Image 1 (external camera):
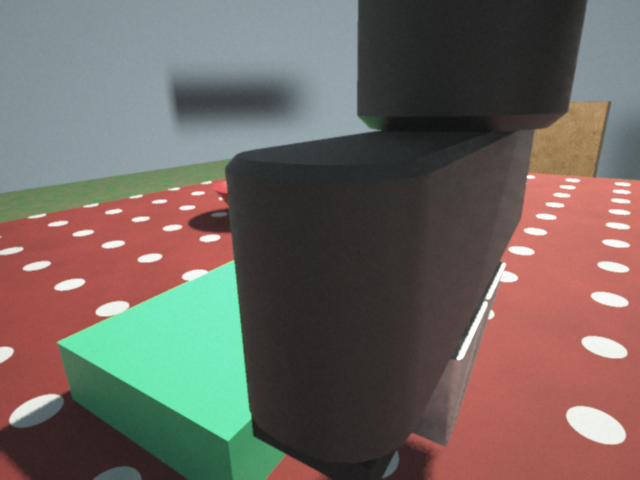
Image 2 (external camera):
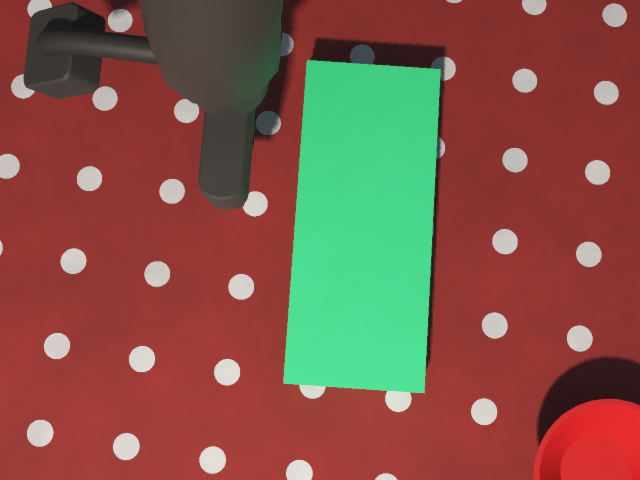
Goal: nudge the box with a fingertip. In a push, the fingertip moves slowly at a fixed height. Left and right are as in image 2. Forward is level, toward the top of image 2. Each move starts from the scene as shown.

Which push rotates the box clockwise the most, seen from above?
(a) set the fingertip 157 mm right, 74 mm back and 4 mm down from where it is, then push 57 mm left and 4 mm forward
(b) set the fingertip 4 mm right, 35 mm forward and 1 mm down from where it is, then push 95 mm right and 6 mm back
(b)

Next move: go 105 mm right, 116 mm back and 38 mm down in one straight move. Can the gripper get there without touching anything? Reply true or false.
false

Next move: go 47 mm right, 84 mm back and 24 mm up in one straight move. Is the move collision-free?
Yes

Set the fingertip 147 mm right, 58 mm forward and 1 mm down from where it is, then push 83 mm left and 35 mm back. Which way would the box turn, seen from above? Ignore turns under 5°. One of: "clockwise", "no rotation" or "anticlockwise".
anticlockwise

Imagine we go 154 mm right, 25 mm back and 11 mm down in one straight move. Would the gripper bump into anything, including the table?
Yes

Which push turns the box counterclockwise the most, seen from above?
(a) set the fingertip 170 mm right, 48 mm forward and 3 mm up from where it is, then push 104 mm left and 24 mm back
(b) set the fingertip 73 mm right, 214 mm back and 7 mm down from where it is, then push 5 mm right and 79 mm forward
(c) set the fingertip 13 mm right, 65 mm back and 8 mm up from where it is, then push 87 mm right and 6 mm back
(a)

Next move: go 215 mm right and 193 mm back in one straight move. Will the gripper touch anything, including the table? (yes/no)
yes

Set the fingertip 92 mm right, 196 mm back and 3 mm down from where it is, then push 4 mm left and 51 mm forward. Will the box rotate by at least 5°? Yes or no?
No

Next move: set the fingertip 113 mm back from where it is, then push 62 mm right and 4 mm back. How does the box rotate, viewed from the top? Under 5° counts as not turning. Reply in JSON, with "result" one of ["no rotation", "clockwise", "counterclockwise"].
{"result": "counterclockwise"}

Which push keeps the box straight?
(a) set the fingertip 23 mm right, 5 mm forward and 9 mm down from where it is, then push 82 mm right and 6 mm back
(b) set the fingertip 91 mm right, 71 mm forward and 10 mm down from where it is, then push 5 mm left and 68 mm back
(b)

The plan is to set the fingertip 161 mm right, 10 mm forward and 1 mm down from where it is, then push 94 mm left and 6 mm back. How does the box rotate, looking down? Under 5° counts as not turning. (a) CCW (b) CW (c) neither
a

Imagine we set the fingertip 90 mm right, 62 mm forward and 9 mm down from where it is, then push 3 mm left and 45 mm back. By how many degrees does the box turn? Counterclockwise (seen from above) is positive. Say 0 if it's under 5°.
0
